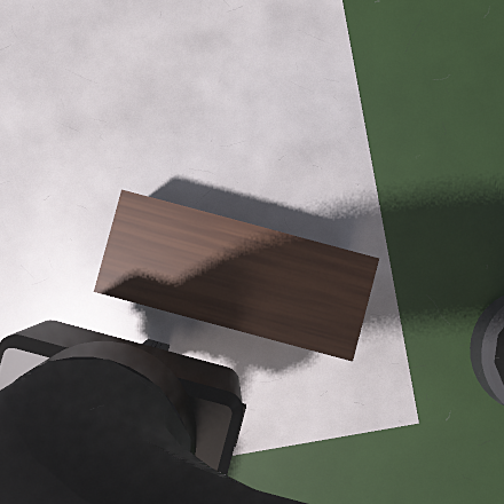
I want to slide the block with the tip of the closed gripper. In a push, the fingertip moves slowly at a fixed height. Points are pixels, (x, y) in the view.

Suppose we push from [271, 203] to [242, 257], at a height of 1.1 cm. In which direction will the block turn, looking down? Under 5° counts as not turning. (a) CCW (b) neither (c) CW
b
